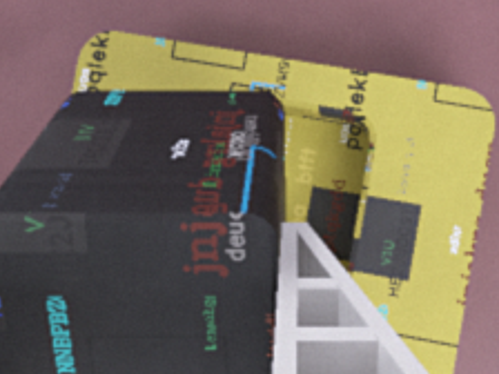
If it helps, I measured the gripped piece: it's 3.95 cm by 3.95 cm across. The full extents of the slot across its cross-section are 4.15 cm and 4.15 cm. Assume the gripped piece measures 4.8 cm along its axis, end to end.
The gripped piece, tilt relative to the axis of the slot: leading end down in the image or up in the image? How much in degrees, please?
Up, 27°
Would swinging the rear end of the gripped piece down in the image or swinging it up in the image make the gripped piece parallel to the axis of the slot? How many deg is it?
Up, 27°
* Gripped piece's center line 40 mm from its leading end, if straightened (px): [114, 185]
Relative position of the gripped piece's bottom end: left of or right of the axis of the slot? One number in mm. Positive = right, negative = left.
-12.4
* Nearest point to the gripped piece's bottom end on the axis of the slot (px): [246, 189]
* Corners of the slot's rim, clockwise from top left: [202, 90], [374, 119], [343, 294], [171, 262]
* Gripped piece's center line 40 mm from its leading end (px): [141, 313]
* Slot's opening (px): [272, 191]
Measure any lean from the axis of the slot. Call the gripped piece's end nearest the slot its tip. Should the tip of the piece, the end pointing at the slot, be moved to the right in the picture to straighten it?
Yes
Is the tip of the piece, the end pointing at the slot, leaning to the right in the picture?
No
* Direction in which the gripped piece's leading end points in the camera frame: [0.00, -0.42, 0.91]
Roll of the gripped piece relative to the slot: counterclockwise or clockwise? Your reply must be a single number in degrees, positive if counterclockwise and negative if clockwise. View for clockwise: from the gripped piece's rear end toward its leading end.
9
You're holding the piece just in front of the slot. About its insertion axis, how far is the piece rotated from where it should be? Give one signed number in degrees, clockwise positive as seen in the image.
-9°
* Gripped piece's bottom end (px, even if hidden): [179, 189]
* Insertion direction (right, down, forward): [0.08, 0.04, 1.00]
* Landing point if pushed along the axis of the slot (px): [220, 191]
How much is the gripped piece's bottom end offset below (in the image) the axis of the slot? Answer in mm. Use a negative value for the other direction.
-0.1
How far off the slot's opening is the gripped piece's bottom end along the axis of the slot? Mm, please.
Hard to tell when looking along the axis: probably 31 to 52 mm. A side view would help.
